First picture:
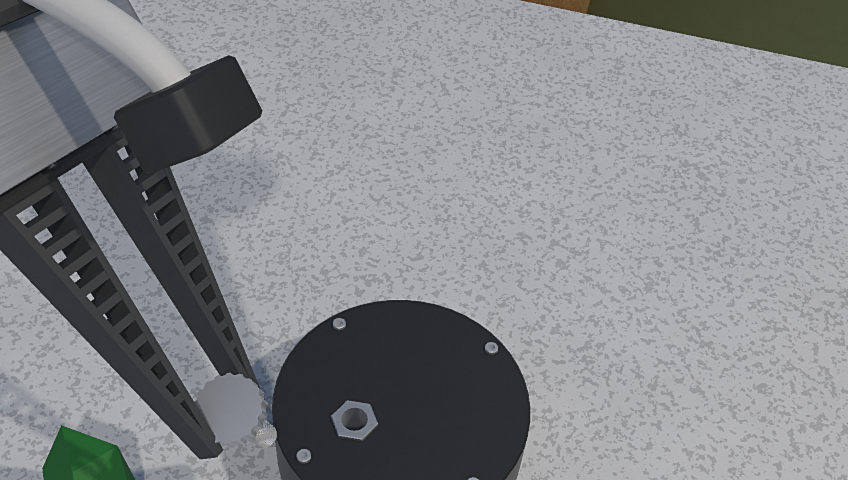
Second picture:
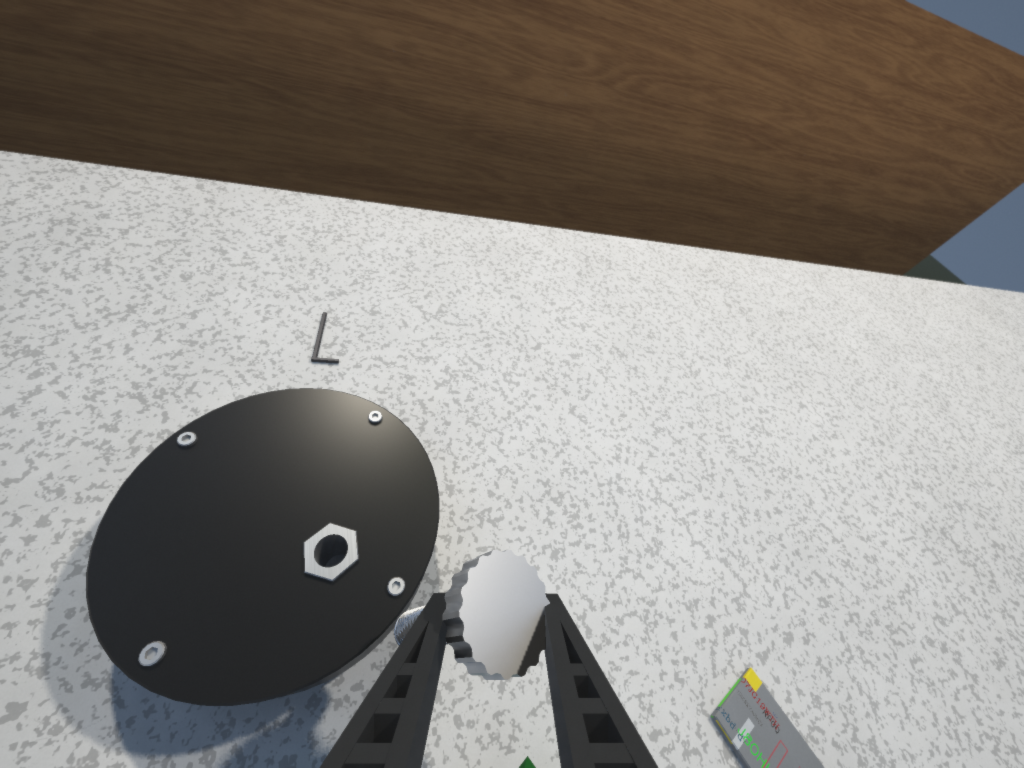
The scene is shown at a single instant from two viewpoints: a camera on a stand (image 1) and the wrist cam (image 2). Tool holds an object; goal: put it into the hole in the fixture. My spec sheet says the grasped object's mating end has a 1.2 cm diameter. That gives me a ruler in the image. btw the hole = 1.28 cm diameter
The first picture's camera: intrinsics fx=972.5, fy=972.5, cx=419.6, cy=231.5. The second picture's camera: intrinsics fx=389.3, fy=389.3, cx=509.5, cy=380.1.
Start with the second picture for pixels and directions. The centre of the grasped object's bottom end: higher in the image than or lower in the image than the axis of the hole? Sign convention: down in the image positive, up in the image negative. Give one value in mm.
27.8
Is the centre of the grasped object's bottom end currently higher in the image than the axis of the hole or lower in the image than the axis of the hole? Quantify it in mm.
27.8 mm lower
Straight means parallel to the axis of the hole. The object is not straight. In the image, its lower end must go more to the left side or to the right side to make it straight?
right
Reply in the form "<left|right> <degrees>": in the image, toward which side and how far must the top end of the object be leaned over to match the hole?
left 21
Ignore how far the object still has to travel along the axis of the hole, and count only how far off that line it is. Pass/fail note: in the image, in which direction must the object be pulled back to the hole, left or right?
Left
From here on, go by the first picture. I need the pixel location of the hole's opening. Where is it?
[354, 419]
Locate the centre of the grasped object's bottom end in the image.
[264, 435]
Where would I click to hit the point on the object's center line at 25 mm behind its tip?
[250, 424]
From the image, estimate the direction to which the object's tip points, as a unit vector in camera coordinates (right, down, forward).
[0.10, 0.38, 0.92]
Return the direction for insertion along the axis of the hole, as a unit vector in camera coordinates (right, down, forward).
[-0.05, 0.67, 0.74]
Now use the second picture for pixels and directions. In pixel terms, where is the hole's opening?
[331, 550]
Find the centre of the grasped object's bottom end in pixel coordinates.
[409, 629]
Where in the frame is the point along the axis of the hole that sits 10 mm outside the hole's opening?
[328, 544]
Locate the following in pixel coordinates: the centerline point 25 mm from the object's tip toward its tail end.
[442, 622]
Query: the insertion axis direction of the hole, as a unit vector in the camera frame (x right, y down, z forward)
[-0.25, 0.58, 0.77]
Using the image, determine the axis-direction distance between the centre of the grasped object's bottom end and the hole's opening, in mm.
15.1
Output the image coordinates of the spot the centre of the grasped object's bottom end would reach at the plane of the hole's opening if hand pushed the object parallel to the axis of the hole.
[407, 632]
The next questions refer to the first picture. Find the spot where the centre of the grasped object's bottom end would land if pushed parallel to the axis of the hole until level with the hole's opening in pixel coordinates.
[266, 452]
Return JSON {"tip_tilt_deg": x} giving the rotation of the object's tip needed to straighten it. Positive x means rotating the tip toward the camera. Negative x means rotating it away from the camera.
{"tip_tilt_deg": 19}
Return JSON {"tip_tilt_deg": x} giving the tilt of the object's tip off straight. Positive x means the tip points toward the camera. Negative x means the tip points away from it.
{"tip_tilt_deg": -19}
